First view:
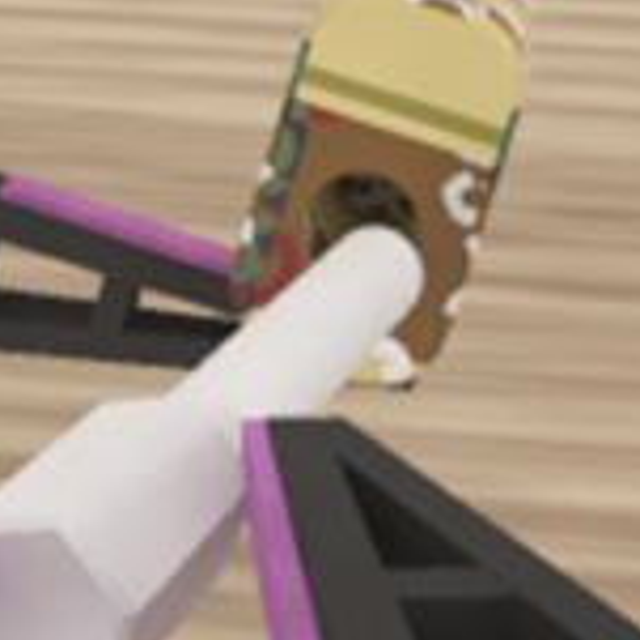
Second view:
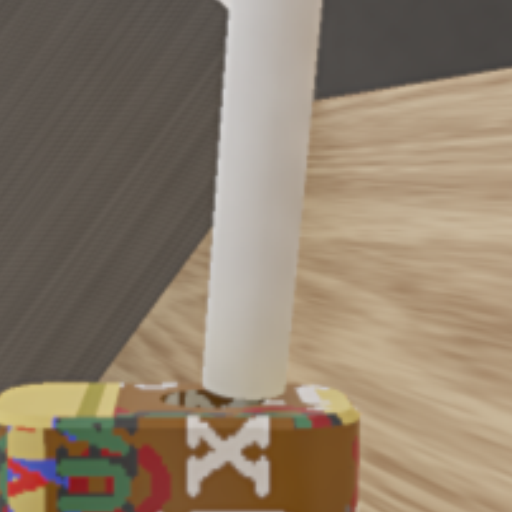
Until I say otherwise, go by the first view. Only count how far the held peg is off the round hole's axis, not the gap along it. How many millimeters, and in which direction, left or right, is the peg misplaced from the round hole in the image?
1 mm, right
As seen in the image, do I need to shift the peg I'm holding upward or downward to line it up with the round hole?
upward
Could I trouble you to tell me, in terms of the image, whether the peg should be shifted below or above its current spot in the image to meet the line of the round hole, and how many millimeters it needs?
Above, 3 mm
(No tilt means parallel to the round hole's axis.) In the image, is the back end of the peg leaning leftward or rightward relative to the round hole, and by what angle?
Leftward, 10°
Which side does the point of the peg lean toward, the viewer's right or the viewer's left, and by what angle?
The viewer's right, 10°
